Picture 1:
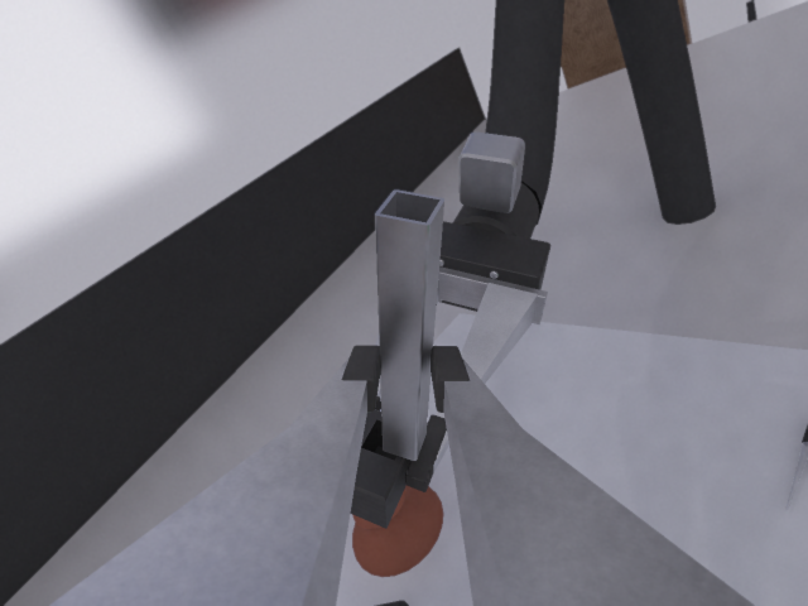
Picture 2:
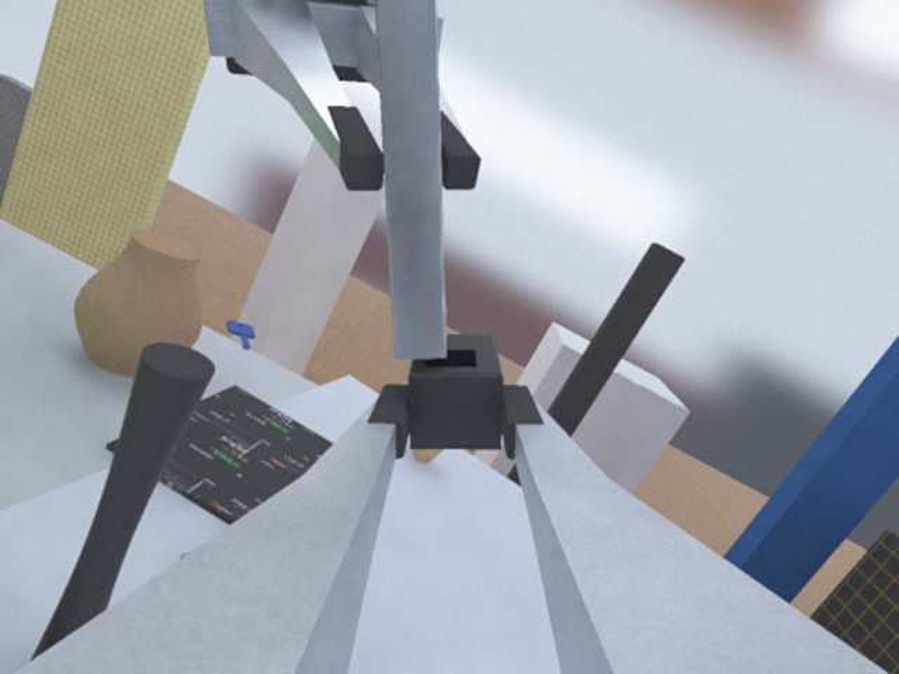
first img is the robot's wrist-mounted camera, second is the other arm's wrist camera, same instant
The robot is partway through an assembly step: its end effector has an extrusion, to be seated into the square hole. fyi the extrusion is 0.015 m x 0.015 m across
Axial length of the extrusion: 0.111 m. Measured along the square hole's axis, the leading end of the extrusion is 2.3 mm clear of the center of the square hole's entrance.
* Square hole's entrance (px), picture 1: [385, 439]
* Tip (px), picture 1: [404, 441]
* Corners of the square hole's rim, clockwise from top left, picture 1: [376, 419], [409, 431], [394, 460], [360, 447]
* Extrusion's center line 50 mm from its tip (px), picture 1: [406, 361]
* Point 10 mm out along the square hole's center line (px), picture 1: [384, 424]
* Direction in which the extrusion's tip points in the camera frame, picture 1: [-0.01, 0.75, 0.66]
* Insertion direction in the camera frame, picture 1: [0.00, 0.78, 0.63]
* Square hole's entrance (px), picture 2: [450, 357]
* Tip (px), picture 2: [420, 351]
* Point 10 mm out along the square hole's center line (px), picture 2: [450, 325]
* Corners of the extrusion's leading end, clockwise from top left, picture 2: [396, 345], [445, 343], [447, 357], [393, 359]
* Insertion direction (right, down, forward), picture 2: [0.00, 0.96, 0.29]
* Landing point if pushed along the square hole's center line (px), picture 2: [420, 358]
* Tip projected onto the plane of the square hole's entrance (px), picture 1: [404, 444]

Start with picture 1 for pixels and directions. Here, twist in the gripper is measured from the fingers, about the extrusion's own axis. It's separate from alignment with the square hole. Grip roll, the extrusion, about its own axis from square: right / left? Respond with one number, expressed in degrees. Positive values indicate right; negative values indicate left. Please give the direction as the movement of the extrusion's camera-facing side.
-19

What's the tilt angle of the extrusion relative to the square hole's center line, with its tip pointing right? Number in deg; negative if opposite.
-1

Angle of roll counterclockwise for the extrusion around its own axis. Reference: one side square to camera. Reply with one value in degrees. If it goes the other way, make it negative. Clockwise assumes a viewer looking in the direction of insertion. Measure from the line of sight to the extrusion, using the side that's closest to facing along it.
-18

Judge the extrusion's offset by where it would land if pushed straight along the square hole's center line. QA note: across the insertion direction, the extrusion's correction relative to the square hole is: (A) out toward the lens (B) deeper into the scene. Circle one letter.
B

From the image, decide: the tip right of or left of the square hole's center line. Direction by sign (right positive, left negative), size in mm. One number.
8.3

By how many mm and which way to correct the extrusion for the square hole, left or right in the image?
8.3 mm left

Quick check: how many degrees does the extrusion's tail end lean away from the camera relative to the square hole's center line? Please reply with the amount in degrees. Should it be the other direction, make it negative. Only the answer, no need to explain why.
-2

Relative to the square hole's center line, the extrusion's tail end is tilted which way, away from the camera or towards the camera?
Towards

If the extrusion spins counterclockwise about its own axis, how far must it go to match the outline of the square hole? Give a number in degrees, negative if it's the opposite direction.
-3
